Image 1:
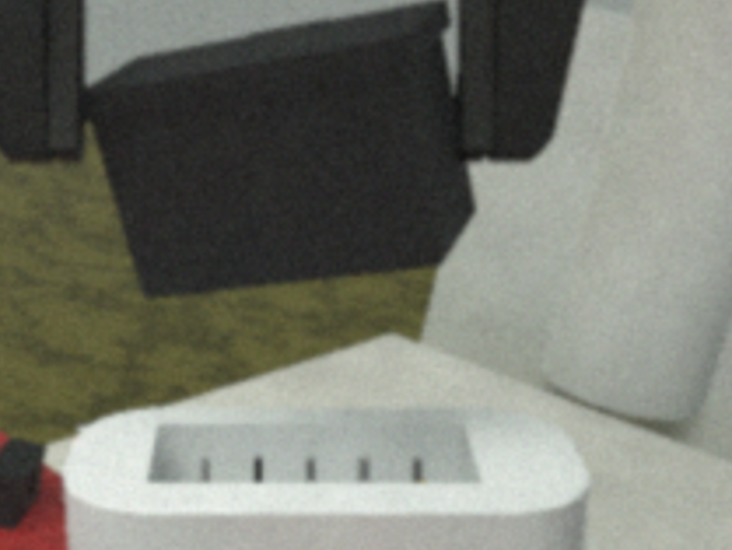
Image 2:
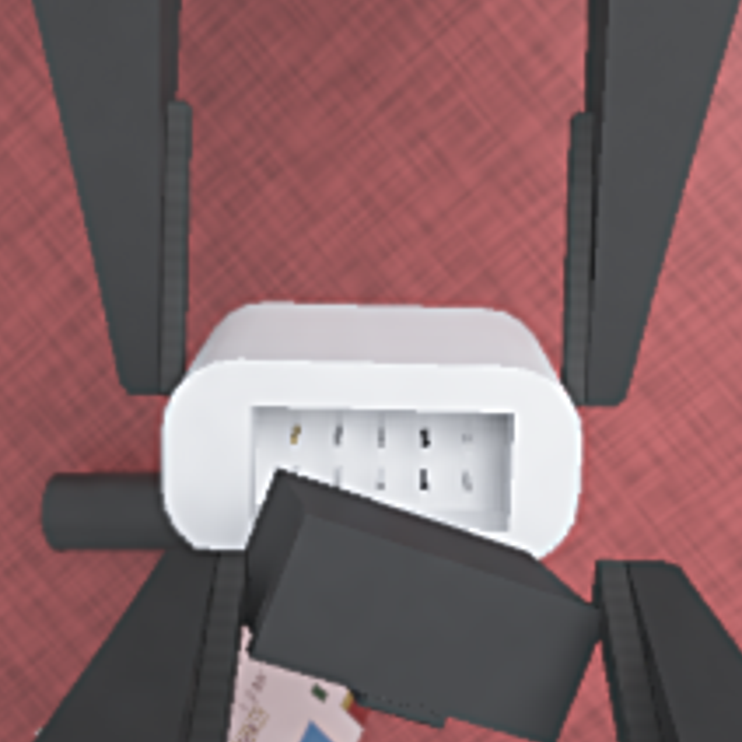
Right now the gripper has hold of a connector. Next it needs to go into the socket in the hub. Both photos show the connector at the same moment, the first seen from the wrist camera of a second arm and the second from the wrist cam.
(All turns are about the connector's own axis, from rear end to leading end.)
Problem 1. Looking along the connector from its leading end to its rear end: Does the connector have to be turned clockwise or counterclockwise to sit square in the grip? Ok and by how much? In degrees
Clockwise, 20.4°
